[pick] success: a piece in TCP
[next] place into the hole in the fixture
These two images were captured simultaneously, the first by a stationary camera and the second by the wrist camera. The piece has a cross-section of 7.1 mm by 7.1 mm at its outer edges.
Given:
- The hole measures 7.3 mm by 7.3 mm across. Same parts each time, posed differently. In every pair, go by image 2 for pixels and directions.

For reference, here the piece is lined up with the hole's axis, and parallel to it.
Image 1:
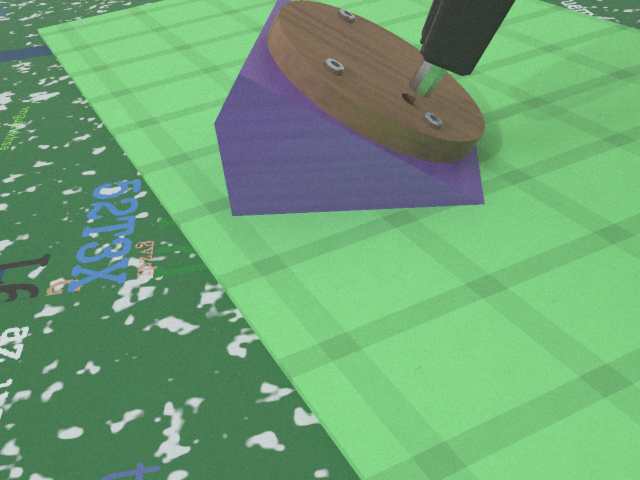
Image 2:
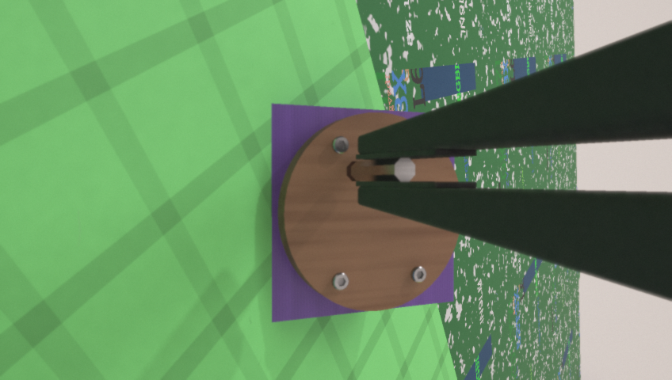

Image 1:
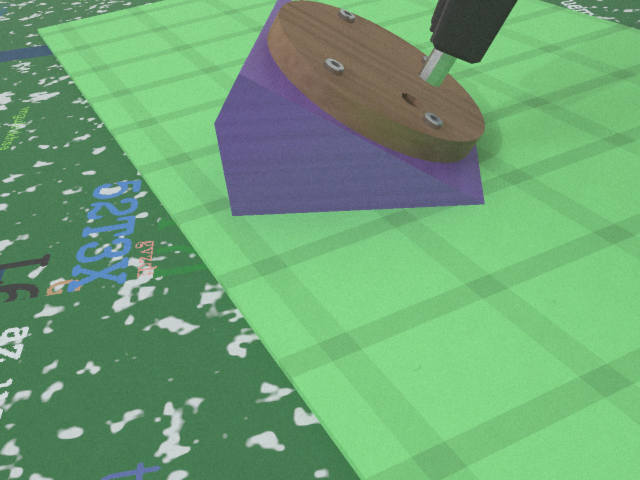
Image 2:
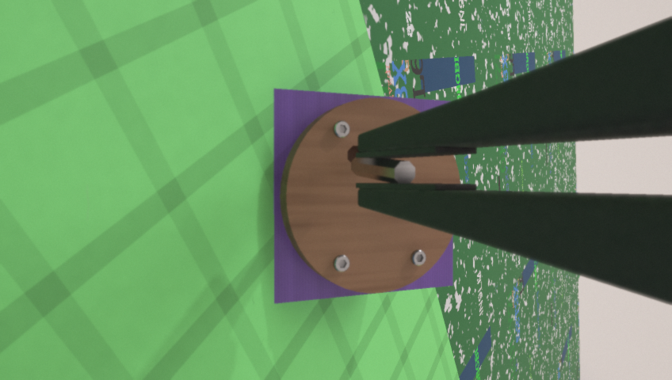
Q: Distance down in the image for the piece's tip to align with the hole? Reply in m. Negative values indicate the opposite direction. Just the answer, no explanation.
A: -0.0038
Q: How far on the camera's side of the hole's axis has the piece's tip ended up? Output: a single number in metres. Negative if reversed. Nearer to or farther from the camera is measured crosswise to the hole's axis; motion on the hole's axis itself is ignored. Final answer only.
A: 0.0020
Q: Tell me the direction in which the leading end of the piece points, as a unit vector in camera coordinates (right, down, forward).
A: [-0.38, -0.12, 0.92]

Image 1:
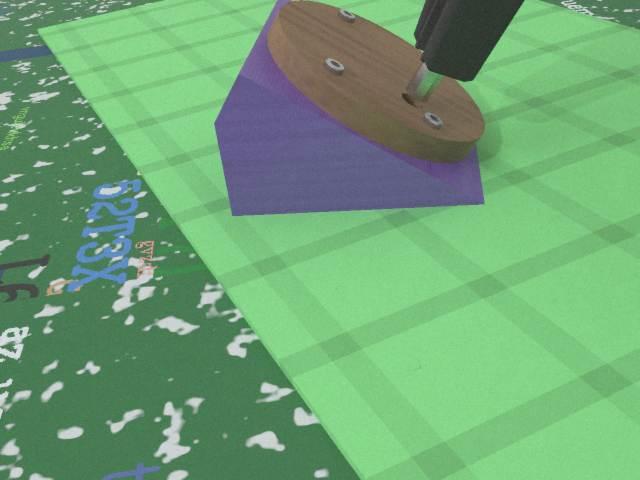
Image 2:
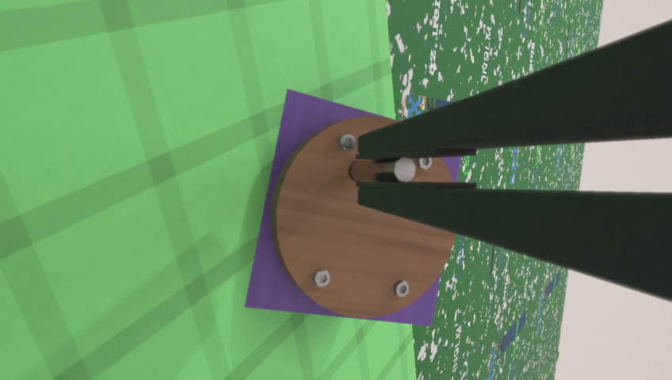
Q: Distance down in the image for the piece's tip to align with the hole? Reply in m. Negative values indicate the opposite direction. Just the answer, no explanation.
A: 0.0000
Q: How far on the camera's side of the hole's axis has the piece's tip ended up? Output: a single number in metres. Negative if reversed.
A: 0.0000
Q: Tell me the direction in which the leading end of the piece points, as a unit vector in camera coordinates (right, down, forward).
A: [-0.39, -0.02, 0.92]

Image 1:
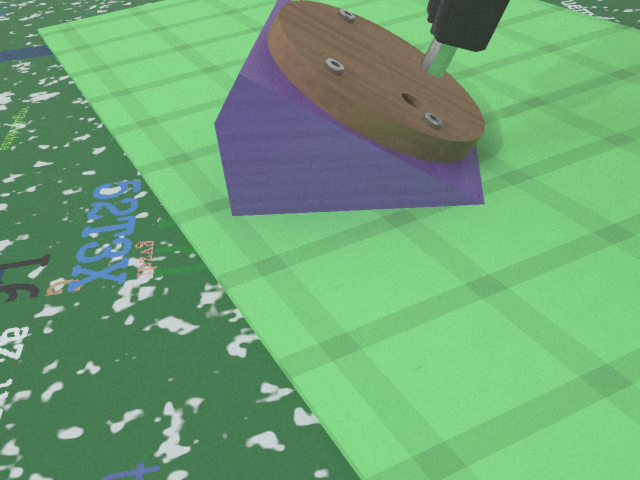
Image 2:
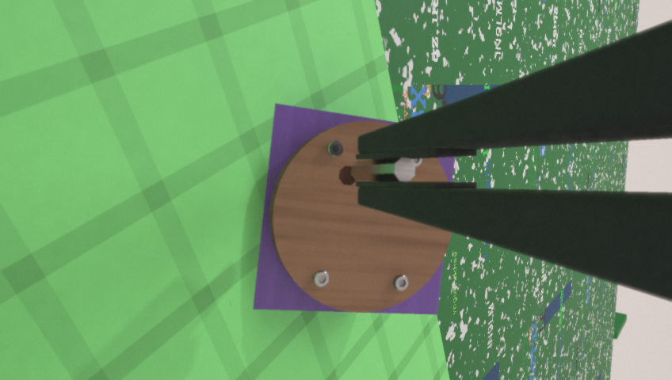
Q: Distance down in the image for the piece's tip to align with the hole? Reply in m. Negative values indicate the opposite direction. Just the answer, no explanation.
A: 0.0017
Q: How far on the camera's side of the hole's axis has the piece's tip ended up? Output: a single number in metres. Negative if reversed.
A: -0.0006
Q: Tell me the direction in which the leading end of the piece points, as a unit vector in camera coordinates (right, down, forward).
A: [-0.39, -0.02, 0.92]
